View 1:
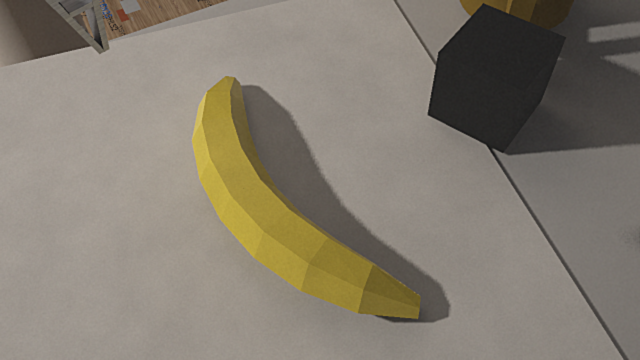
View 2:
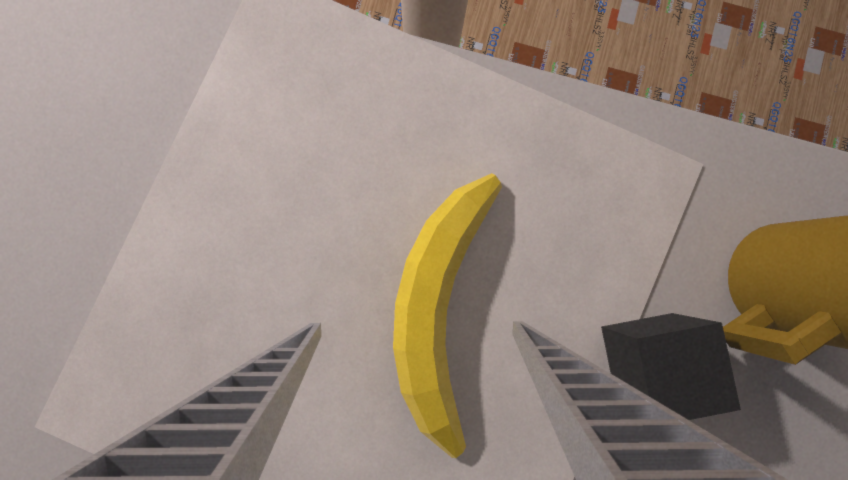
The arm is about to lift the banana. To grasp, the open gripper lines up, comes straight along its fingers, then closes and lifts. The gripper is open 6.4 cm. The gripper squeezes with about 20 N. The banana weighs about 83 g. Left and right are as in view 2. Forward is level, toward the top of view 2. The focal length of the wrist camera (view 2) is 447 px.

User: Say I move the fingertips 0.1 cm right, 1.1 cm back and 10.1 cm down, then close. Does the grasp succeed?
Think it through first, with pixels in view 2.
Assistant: Open fingertips: (361, 322) and (476, 321)
Their height above the table: 3.1 cm
Way in: clear.
Between the pads: nothing. They close 0.4 cm short of it.
Answer: No

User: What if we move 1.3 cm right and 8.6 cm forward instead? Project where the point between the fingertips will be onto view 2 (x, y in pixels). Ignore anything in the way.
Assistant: (454, 77)
